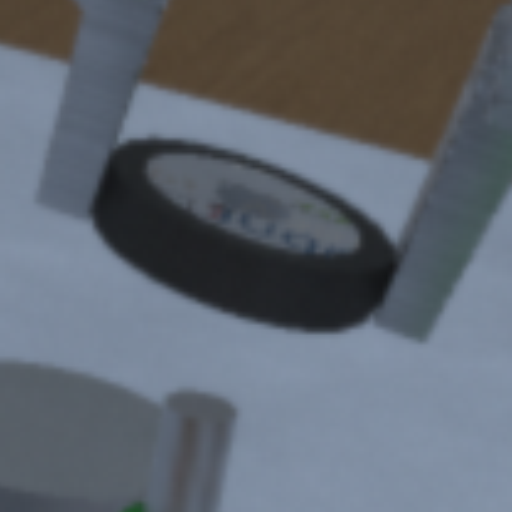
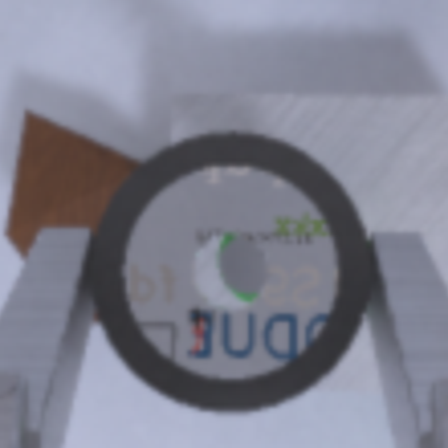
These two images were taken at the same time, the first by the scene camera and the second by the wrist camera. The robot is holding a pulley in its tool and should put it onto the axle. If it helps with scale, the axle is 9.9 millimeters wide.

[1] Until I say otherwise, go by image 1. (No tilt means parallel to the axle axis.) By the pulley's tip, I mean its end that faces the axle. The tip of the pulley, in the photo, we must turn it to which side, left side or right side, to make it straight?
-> right
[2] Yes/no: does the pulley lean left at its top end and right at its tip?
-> no
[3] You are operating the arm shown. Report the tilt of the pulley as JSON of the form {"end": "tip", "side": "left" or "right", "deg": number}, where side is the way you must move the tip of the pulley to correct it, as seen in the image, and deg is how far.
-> {"end": "tip", "side": "right", "deg": 9}
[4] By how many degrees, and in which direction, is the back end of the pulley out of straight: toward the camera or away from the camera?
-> 2°, away from the camera
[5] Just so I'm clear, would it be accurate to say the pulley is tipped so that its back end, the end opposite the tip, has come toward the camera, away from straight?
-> No
